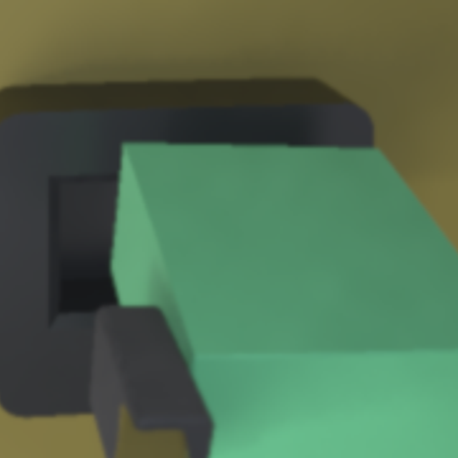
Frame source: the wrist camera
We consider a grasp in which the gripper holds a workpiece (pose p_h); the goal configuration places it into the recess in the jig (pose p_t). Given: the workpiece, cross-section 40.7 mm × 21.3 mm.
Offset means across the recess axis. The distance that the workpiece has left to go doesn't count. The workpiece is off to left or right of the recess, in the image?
Right
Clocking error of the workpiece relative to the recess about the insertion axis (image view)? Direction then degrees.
CW 3 deg
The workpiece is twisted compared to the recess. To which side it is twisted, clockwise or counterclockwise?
Clockwise
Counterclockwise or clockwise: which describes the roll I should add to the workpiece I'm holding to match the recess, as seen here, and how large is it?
Counterclockwise, 3°.
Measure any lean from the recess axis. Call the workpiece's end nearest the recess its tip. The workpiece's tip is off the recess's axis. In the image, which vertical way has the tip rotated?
Up
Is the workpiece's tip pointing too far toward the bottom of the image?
No
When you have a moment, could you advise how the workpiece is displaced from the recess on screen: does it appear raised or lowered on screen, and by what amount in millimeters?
Raised, 11.3 mm
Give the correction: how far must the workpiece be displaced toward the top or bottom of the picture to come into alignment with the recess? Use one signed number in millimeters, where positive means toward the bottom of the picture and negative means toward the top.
+11.3 mm
